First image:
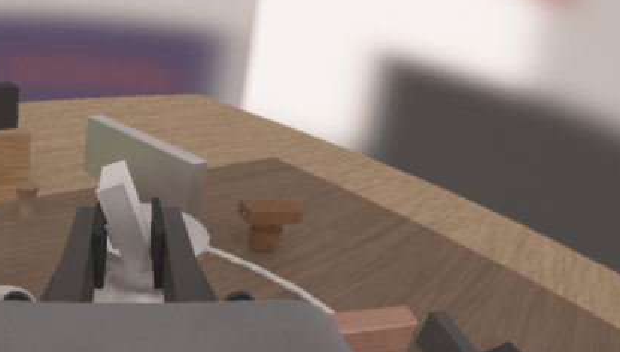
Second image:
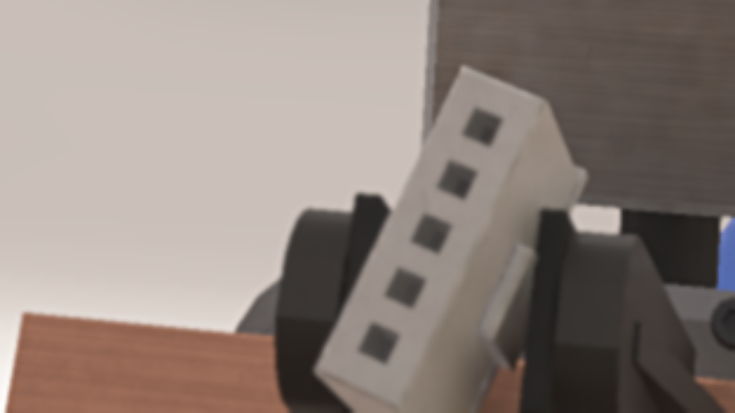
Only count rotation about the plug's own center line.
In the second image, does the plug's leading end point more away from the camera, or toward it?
Toward

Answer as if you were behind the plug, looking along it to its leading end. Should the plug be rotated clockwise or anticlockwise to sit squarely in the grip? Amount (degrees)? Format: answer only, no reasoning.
Clockwise, 18.8 deg

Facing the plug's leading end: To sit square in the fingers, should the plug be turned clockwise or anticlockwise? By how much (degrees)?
Anticlockwise, 18.8 deg
